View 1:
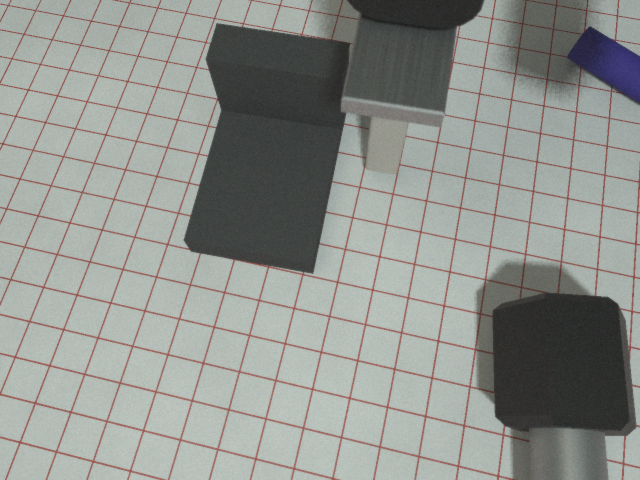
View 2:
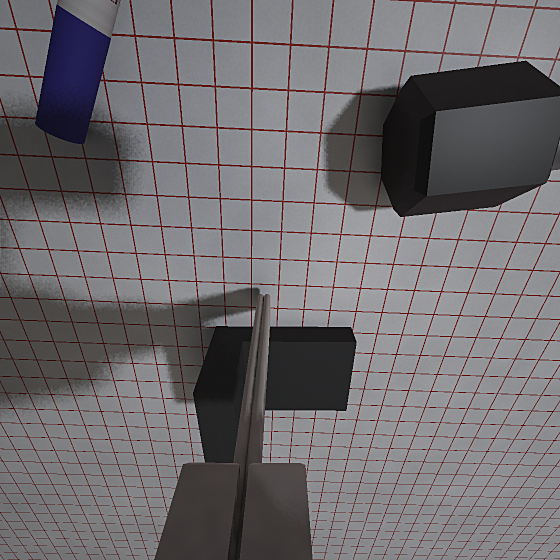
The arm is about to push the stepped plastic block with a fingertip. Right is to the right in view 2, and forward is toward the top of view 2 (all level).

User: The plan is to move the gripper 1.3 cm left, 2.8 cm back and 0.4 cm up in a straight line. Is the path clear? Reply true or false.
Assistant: false
